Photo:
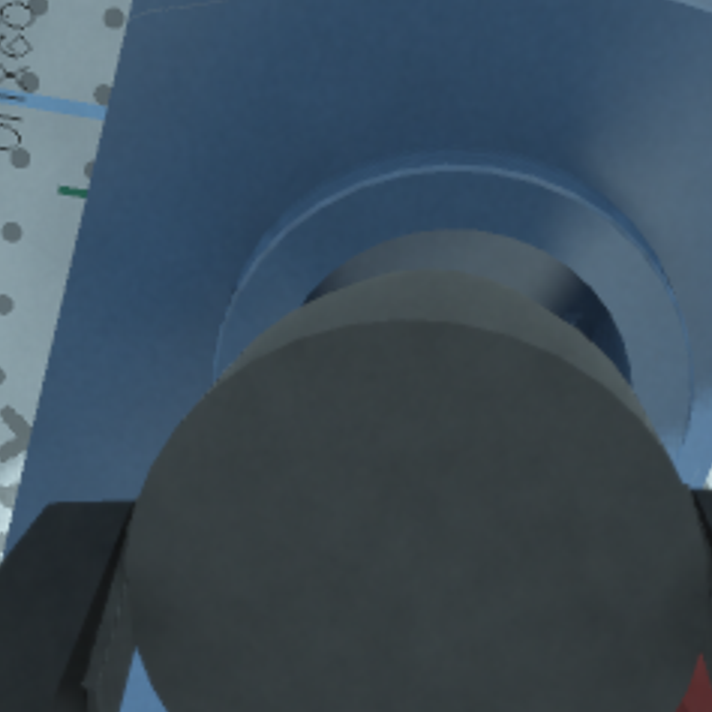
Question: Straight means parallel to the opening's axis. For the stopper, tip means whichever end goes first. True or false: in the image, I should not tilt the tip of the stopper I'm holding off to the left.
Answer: False
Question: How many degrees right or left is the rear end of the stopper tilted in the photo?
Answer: 2° left.
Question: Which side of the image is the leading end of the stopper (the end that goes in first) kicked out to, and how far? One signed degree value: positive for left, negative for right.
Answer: -2°
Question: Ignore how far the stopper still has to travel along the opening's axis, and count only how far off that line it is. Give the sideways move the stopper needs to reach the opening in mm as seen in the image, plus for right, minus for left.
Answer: +1.7 mm
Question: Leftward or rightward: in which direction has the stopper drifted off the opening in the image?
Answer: Leftward
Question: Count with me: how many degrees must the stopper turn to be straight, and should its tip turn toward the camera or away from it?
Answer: 6 degrees, toward the camera.
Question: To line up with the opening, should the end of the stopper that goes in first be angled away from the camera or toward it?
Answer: toward
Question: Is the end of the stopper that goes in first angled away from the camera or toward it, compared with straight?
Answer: away
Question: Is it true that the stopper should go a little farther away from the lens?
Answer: Yes
